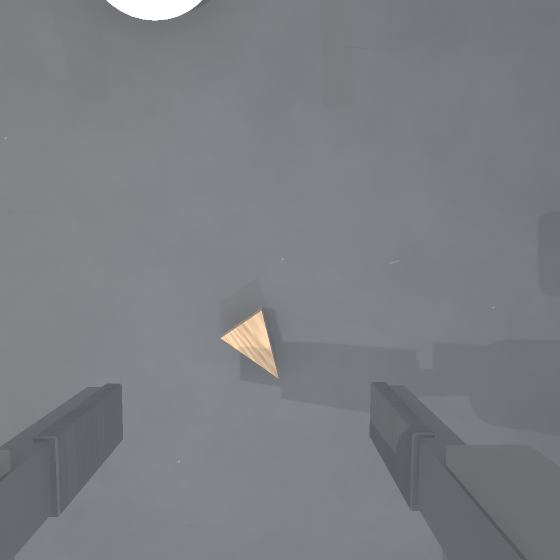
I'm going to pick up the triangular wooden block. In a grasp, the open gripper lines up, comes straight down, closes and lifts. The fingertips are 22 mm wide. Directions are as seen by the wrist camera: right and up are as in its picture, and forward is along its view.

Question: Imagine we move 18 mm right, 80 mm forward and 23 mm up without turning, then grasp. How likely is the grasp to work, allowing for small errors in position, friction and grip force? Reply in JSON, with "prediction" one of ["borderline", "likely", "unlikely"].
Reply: {"prediction": "likely"}

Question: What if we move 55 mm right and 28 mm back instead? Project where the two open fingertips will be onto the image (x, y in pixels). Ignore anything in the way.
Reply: (243, 445) and (549, 442)

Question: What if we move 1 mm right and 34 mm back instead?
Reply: (74, 454) and (400, 450)

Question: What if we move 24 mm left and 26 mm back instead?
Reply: (19, 441) and (324, 438)

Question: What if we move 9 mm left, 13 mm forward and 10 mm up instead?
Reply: (118, 379) and (343, 378)
